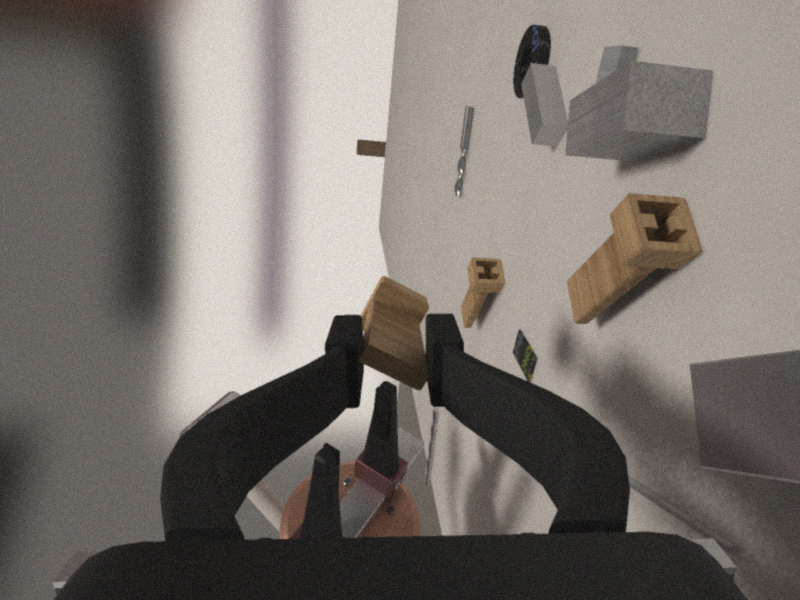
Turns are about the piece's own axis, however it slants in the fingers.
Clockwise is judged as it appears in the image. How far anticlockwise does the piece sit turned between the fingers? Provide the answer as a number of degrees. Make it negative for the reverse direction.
-28.9
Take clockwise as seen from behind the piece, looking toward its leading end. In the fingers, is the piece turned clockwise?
yes
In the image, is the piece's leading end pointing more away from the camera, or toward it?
away
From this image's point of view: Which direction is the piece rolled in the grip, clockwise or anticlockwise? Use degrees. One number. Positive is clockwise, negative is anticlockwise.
28.9
